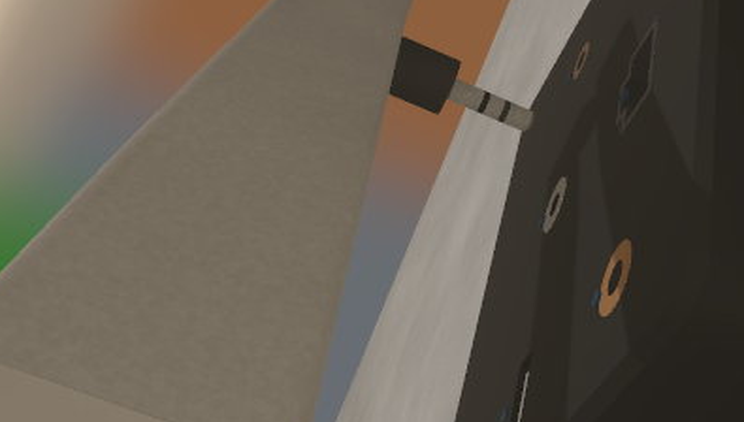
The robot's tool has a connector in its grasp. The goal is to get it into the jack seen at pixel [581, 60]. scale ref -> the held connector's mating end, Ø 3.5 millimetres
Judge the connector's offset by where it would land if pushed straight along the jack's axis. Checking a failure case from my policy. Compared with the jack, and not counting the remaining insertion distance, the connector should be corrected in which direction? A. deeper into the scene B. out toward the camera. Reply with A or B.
A
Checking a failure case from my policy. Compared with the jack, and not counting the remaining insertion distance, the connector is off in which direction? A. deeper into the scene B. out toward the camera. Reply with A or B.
B
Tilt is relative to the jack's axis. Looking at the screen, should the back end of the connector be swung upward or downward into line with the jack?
downward
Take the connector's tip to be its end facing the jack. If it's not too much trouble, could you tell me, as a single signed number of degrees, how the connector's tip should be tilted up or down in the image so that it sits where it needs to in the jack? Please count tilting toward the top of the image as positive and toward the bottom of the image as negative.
+3°
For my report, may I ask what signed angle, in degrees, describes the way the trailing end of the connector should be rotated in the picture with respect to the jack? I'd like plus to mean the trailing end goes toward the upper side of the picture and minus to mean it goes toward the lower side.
-3°
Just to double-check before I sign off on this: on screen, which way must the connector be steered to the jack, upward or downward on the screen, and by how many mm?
Upward, 12.4 mm
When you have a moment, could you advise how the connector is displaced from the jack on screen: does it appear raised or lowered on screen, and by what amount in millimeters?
Lowered, 12.4 mm
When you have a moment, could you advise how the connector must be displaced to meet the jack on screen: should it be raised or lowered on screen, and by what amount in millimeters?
Raised, 12.4 mm
